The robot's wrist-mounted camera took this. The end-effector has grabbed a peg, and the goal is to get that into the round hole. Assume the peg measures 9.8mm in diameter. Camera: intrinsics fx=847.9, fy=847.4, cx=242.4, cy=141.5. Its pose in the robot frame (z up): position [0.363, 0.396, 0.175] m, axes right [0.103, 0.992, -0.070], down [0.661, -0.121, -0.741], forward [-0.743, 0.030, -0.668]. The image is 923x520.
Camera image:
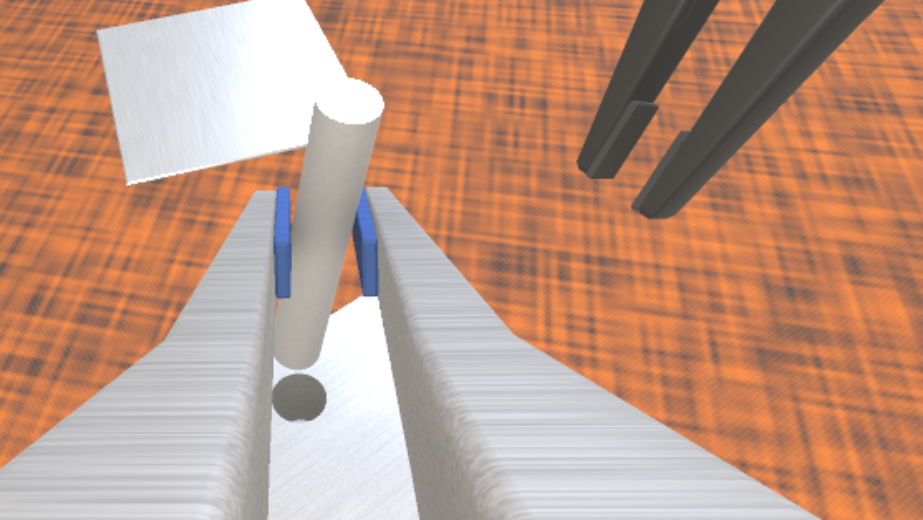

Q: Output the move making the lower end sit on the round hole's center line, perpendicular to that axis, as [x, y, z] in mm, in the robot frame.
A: [0.1, 0.2, 0.0]

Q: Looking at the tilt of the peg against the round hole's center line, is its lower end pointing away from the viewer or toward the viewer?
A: away

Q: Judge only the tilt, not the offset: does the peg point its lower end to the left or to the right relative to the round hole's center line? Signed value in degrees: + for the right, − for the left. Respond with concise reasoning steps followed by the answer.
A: Lower end at [295, 347]
50 mm back along its center line: [333, 174]
If it were straight, that would be at [286, 163]
The difference has a component of 45.9 px to the right
At about 6.44 px/mm, that's 45.9 / 6.44 = 7.1 mm
Its upper end leans asin(7.1 / 50) = 8° that way, so its lower end points to the left
Answer: -8

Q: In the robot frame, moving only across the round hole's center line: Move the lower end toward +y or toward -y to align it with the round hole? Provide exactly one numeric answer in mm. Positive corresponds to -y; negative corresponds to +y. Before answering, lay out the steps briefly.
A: Move to the right ≈ 0.2 mm, along [0.11, 0.99, 0.00]
Move away from the viewer ≈ -0.1 mm, along [-0.99, 0.11, 0.00]
y: 0.2 × 0.99 + -0.1 × 0.11 = 0.2 mm
Answer: -0.2

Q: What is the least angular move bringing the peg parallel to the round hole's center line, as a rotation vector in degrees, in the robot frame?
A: [8, -3, 0]
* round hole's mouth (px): [299, 397]
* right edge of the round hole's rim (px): [326, 396]
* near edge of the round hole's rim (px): [300, 423]
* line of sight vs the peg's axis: 33°
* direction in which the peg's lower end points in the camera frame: [-0.07, 0.71, 0.70]
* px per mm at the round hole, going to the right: 4.8
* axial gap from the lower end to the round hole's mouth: 18.1 mm
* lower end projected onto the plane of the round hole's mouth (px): [298, 397]
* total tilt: 9°
